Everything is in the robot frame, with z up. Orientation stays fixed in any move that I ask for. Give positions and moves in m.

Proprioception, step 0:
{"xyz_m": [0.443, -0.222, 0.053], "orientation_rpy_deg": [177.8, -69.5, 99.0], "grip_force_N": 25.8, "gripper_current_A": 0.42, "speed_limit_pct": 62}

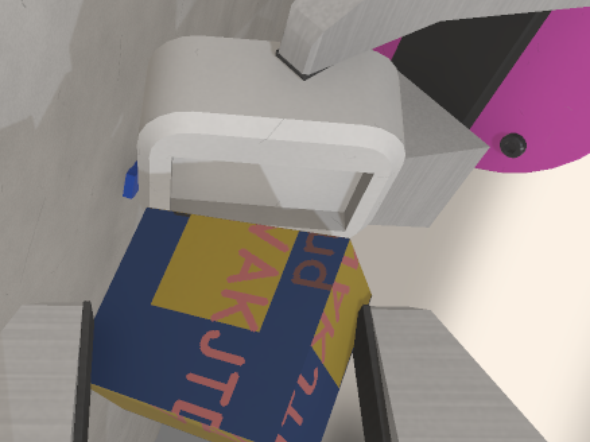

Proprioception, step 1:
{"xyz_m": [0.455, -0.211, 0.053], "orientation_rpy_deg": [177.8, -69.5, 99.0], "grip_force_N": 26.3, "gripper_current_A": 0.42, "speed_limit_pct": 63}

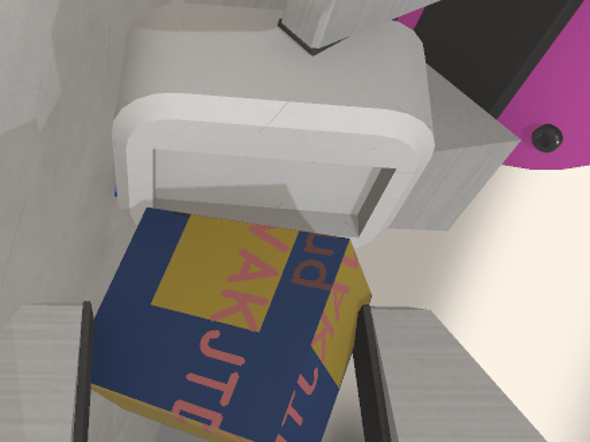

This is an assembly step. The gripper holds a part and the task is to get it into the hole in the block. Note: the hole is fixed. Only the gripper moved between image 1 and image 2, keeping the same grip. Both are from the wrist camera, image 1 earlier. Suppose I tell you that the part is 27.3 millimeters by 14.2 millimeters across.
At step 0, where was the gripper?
[0.443, -0.222, 0.053]
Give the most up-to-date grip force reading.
26.3 N
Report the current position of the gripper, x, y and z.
[0.455, -0.211, 0.053]
